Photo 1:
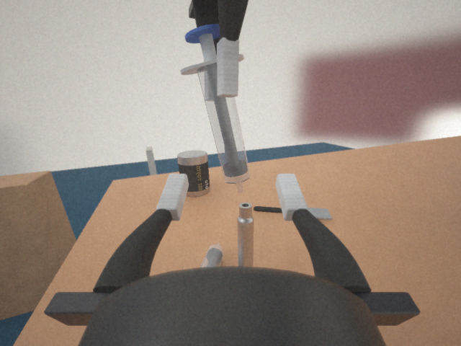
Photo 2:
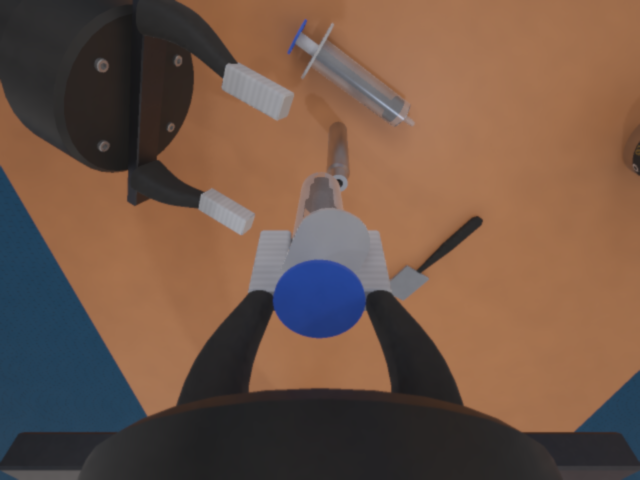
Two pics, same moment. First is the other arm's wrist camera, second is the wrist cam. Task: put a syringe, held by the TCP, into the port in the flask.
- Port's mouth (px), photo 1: x=245, y=205
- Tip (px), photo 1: x=240, y=191
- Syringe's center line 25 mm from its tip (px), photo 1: x=233, y=160
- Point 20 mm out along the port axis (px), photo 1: x=245, y=182
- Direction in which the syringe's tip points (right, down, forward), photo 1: [0.21, 0.90, 0.38]
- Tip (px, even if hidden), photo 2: x=320, y=184
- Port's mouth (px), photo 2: x=338, y=183
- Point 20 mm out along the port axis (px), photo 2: x=338, y=201
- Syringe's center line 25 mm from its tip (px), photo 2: x=320, y=200
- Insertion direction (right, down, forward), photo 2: [0.04, -0.60, 0.80]
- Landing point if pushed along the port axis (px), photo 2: x=322, y=169
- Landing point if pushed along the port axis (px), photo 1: x=240, y=212

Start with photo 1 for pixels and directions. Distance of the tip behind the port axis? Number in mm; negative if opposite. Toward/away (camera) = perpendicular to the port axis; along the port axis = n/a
-11.5

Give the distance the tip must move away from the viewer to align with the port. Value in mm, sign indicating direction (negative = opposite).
11.5

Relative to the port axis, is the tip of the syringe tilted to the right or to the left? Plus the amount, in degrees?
11° right

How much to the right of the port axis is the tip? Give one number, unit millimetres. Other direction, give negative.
-3.6

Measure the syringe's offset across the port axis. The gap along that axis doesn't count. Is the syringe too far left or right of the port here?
left

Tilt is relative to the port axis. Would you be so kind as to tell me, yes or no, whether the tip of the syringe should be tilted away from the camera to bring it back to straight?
No

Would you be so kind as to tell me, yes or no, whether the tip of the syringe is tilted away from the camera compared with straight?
Yes

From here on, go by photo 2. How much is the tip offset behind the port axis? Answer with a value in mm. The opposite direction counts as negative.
-7.9

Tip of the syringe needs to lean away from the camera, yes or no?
No

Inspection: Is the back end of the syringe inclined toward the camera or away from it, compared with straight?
The back end is inclined 11° toward the camera.
